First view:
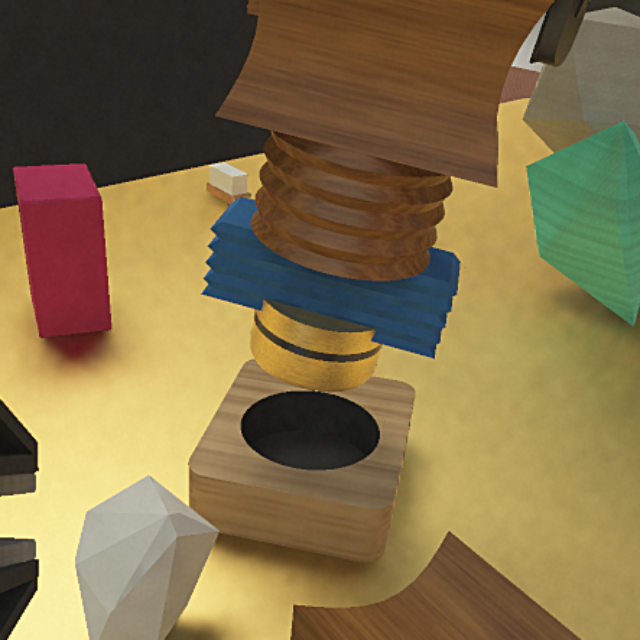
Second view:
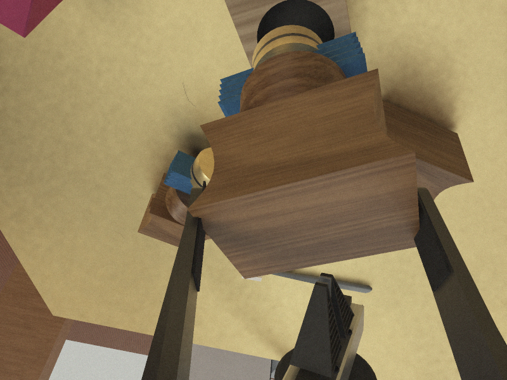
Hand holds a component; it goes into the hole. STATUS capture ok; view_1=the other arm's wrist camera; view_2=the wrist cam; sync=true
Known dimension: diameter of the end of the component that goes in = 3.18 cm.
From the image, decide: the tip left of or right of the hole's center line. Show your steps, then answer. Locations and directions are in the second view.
Tip at (288, 60), hole at (295, 39)
Gap along the axis ≈ 20.0 mm
Pushed straight in, it lands at (291, 36)
Its miss has a component of 4.0 px left
Scale that way ≈ 2.13 px/mm
Offset = 4.0 / 2.13 = 1.9 mm
Final answer: left
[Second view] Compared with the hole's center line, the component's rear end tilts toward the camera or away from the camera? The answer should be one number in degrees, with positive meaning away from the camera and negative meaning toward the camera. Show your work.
Tip at (288, 60)
50 mm back along its center line: (298, 134)
If it were straight, that would be at (279, 138)
The difference has a component of 5.6 px toward the camera
At about 2.16 px/mm, that's 5.6 / 2.16 = 2.6 mm
Its rear end leans asin(2.6 / 50) = 3° that way, so its tip points away from the camera
Final answer: -3
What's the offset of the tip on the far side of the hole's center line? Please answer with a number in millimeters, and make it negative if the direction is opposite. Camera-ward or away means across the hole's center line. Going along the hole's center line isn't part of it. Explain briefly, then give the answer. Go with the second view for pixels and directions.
The second view: tip at (288, 60), hole at (295, 39)
The first view: tip at (311, 356), hole at (310, 427)
Let g be the gap along the axis, d the offset away from the second view's camera, and s the offset to the right in the second view
s ≈ -1.9 mm
In the second view it looks 8.6 mm out along the axis: 0.47 g + 0.88 d + 0.01 s = 8.6
In the first view it looks 17.4 mm out along the axis: 0.83 g - 0.49 d - 0.28 s = 17.4
Solving: g = 19.8 mm, d = -0.8 mm
Final answer: -0.8
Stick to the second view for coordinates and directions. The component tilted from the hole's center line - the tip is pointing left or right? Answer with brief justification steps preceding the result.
Tip at (288, 60)
50 mm back along its center line: (298, 134)
If it were straight, that would be at (279, 138)
The difference has a component of 18.1 px right
At about 2.9 px/mm, that's 18.1 / 2.9 = 6.2 mm
Its rear end leans asin(6.2 / 50) = 7° that way, so its tip points left
Final answer: left
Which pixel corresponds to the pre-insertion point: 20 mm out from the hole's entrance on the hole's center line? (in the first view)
(316, 360)
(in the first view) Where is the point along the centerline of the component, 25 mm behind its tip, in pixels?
(334, 264)
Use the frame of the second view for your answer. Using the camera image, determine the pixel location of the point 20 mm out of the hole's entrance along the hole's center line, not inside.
(292, 62)
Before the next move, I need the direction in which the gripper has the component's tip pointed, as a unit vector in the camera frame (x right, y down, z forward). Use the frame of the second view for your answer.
[0.00, -0.75, 0.66]
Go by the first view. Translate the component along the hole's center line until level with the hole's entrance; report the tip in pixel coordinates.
(305, 423)
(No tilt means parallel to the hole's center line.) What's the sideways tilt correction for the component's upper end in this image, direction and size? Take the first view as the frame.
Left, 8°
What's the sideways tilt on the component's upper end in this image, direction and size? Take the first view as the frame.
Right, 8°
